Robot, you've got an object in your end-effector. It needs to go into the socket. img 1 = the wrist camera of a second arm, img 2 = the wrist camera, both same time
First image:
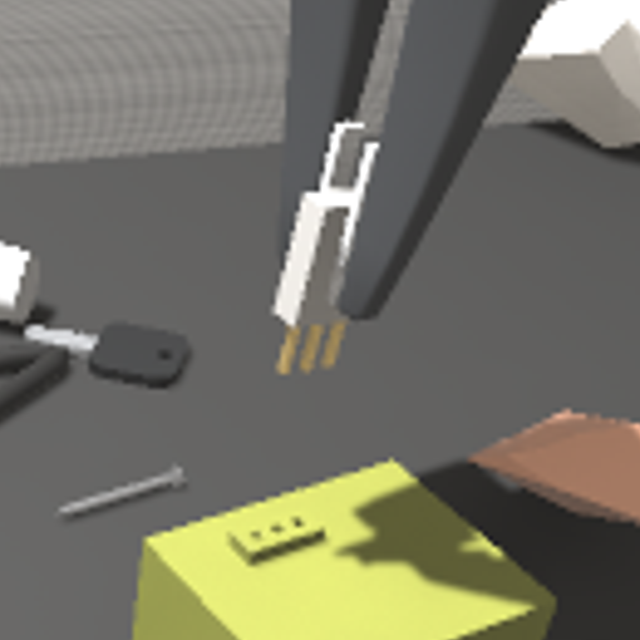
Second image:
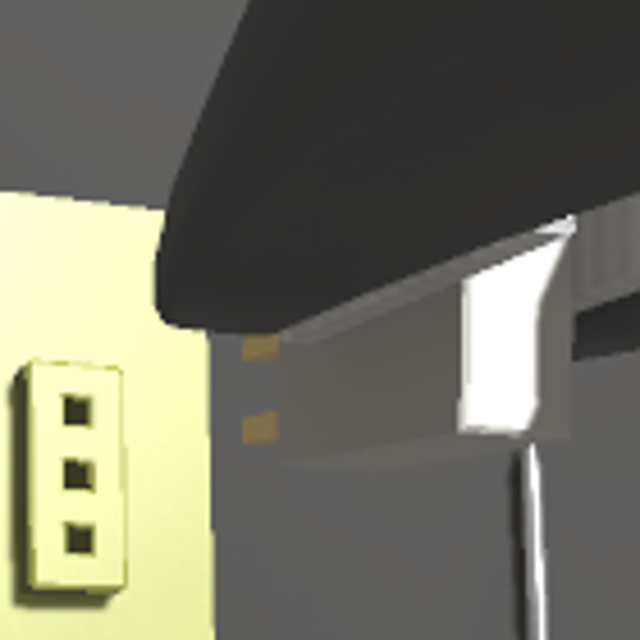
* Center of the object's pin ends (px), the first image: x=305, y=368
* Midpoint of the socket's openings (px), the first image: x=278, y=528
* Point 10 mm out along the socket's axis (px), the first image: x=286, y=486
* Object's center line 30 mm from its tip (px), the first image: x=350, y=205
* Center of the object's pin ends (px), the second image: x=254, y=349
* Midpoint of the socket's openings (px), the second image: x=78, y=475
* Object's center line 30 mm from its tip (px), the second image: x=505, y=268
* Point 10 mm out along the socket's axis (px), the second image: x=119, y=449
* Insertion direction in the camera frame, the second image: [-0.43, 0.09, 0.90]
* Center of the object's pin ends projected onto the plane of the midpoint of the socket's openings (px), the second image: x=78, y=462
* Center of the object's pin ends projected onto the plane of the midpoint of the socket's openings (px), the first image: x=274, y=529
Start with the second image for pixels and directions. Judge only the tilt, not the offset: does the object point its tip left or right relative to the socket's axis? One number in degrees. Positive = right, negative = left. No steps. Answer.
-1
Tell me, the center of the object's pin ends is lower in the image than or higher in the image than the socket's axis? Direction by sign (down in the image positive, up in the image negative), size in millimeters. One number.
-1.0
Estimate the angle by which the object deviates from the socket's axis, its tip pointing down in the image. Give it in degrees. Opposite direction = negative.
-7
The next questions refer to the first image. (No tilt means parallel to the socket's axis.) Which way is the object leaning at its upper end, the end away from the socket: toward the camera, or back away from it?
Back away from it
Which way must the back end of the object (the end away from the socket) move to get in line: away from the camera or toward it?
Toward it
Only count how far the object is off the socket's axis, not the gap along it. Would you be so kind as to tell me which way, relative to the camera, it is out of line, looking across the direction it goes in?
Toward the camera
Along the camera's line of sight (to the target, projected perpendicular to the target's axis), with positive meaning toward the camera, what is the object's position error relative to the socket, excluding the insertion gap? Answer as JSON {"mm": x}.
{"mm": 0.7}
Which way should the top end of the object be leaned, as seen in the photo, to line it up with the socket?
Left
